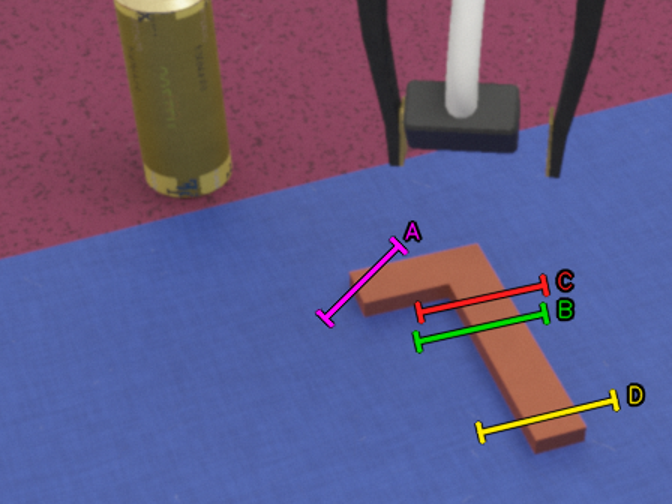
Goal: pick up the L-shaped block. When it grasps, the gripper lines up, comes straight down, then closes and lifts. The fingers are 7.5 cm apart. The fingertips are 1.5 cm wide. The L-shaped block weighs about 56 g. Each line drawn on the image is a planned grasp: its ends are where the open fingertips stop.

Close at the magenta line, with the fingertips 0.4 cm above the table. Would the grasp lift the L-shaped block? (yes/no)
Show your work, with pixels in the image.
Open fingertips: (325, 318) and (398, 245)
Way in: clear.
The fingers overlap it by 0.6 cm from their tips.
They meet a corner or a slope.
That's too steep for friction to hold.
Answer: no
